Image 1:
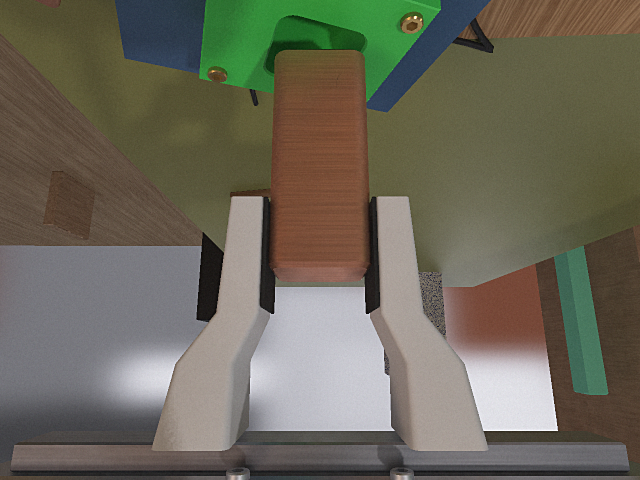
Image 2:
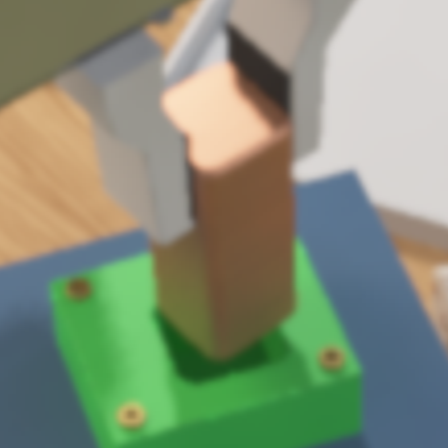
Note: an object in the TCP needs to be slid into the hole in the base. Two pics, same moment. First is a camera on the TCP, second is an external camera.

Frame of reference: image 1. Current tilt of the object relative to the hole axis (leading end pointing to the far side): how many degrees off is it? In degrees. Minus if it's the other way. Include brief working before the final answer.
Leading end at (319, 76)
50 mm back along its center line: (319, 237)
If it were straight, that would be at (319, 237)
The difference has a component of 0.0 px to the far side
At about 0.96 px/mm, that's 0.0 / 0.96 = 0.0 mm
Its rear end leans asin(0.0 / 50) = 0° that way
=> 0

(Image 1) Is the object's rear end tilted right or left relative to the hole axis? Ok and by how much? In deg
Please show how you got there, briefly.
Leading end at (319, 76)
50 mm back along its center line: (319, 237)
If it were straight, that would be at (319, 237)
The difference has a component of 0.1 px right
At about 3.71 px/mm, that's 0.1 / 3.71 = 0.0 mm
Its rear end leans asin(0.0 / 50) = 0° that way
=> 0°

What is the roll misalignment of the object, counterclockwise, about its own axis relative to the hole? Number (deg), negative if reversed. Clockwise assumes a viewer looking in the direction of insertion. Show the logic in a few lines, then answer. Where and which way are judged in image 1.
Across its leading end, its midline runs from (281, 76) to (357, 76)
Matched to the hole, that would run from (282, 67) to (354, 83)
So it's rolled about 19° counterclockwise
=> 19

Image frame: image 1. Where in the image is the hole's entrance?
(313, 56)

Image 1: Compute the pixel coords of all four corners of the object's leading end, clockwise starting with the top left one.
(278, 49), (361, 49), (354, 98), (285, 98)

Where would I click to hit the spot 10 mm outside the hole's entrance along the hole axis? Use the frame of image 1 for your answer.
(313, 85)

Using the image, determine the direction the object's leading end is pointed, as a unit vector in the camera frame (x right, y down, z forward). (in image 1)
[0.00, -0.97, 0.25]

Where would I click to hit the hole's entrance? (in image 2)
(219, 330)

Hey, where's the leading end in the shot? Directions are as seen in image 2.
(226, 307)

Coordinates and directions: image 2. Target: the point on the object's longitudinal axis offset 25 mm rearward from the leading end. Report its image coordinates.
(222, 231)

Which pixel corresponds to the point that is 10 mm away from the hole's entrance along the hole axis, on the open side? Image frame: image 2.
(218, 301)

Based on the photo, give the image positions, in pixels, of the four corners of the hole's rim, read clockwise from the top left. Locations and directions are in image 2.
(148, 304), (254, 274), (292, 356), (184, 387)

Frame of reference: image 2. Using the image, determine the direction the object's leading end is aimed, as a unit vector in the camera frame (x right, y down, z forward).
[0.00, 0.58, 0.82]

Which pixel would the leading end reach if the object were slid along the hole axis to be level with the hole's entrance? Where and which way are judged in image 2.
(227, 326)

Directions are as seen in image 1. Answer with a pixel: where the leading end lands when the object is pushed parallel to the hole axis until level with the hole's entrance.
(319, 56)

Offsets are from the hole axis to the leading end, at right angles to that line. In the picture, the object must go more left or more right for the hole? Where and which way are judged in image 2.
More left

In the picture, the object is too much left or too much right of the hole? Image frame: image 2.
Too much right
